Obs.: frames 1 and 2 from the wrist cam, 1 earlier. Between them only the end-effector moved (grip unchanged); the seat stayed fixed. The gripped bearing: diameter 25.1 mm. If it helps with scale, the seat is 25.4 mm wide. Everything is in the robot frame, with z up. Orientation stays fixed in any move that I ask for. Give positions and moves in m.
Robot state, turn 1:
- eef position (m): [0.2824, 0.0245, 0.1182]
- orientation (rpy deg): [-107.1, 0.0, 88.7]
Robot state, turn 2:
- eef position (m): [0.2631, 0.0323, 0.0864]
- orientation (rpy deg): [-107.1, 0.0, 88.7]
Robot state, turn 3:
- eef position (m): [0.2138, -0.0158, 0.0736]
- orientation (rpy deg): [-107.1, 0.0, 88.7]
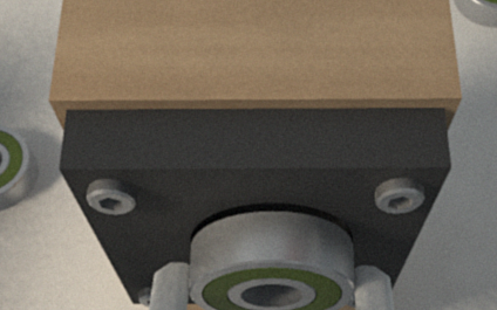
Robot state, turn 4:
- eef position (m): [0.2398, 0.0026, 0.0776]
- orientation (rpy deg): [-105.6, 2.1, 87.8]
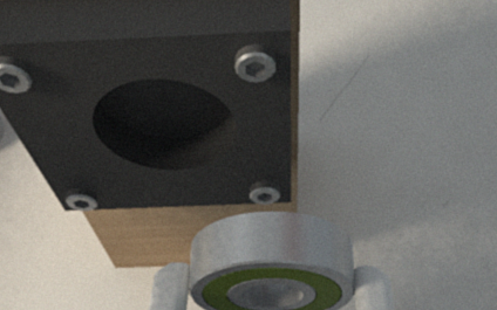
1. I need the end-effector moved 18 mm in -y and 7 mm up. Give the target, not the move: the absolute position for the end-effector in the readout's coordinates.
[0.2398, -0.0154, 0.0846]
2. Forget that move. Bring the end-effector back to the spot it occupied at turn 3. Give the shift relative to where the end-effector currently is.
[-0.0260, -0.0184, -0.0040]
